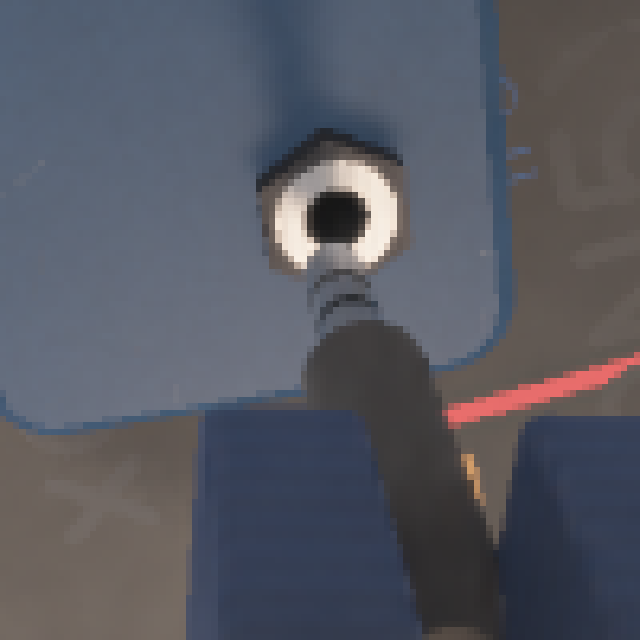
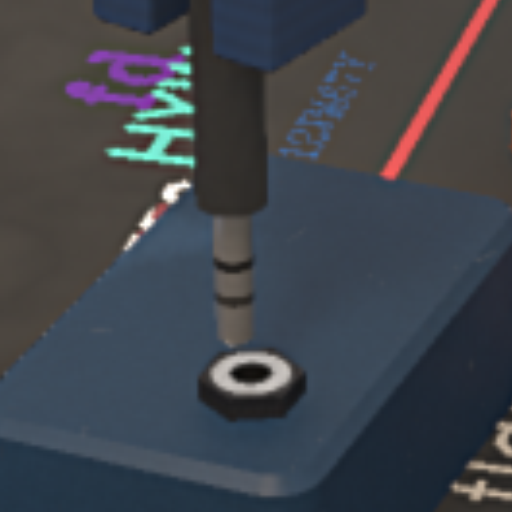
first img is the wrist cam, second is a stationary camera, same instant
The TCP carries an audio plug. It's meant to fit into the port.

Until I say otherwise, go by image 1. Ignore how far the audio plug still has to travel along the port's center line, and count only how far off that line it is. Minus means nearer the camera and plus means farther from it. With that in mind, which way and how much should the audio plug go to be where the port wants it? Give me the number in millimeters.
-1 mm

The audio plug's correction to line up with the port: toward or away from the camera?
Toward

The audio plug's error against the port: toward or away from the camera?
Away

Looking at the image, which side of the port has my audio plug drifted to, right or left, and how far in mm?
Left, 1 mm

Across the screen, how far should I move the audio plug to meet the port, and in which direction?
1 mm to the right

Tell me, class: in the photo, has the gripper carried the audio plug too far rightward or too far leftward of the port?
It has carried it too far leftward.
